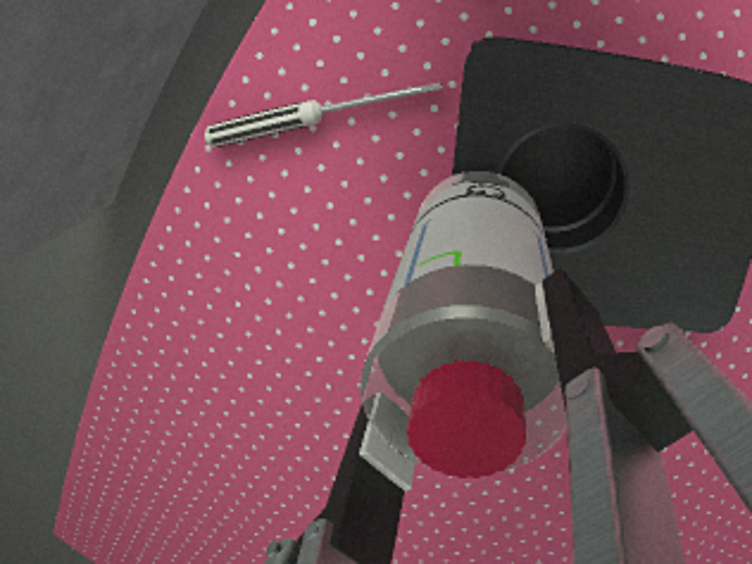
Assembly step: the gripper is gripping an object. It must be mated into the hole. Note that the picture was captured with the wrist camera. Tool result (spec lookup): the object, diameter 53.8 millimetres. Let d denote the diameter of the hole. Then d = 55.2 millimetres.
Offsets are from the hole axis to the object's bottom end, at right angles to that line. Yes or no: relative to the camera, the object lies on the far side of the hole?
Yes
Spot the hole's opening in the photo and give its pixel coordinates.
(563, 190)
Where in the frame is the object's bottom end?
(478, 230)
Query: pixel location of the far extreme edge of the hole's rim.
(570, 248)
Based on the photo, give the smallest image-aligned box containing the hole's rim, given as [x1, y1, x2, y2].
[499, 127, 625, 249]
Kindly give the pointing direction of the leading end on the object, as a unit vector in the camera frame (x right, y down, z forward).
[0.04, -0.34, 0.94]
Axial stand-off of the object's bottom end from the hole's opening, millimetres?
Unclear from this far: about 0 to 17 mm. A closer look would help.
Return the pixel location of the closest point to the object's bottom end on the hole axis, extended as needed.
(564, 194)
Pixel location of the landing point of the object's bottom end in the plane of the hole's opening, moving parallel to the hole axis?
(478, 226)
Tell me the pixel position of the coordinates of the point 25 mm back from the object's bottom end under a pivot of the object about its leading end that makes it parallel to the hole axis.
(477, 253)
